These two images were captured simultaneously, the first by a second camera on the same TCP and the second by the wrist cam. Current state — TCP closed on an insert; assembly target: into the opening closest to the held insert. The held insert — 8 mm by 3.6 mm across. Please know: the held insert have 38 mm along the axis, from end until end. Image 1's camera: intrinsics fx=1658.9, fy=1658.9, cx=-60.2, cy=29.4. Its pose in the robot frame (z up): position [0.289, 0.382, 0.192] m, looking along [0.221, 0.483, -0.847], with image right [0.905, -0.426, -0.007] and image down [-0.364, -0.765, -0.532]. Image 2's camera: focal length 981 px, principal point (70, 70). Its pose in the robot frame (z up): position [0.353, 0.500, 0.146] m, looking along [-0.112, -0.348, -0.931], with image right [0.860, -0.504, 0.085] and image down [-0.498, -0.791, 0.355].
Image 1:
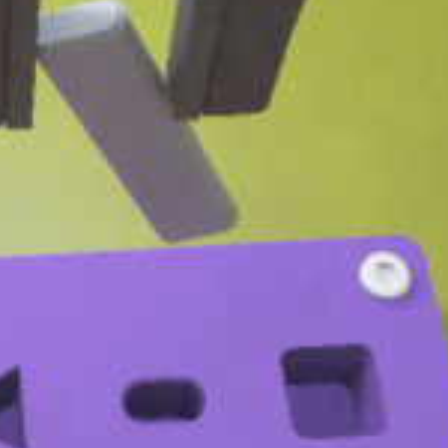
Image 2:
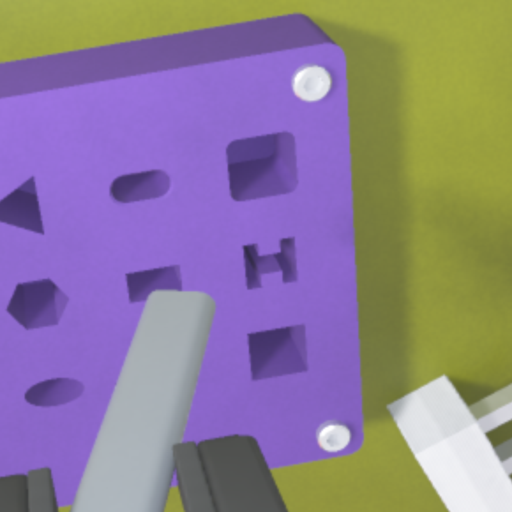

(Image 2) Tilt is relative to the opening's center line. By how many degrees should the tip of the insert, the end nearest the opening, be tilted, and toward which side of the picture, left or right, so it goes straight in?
21.0° to the left
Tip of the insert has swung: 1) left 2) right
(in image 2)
2
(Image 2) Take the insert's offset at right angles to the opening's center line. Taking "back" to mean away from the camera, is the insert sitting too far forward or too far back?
too far forward
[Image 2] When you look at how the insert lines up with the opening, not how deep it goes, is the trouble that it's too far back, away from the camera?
No
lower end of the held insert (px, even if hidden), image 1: (198, 222)
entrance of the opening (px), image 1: (165, 400)
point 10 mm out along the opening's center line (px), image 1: (175, 368)
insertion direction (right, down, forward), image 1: [0.01, 0.53, 0.85]
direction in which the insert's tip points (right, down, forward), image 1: [0.37, 0.49, 0.79]
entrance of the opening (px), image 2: (141, 187)
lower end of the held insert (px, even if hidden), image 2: (182, 301)
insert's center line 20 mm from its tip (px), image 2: (144, 421)
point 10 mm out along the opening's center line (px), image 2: (152, 220)
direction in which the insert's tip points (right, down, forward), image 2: [0.28, -0.38, 0.88]
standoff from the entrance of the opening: 36.3 mm
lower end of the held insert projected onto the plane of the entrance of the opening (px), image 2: (136, 162)
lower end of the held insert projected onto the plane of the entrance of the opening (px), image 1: (157, 363)
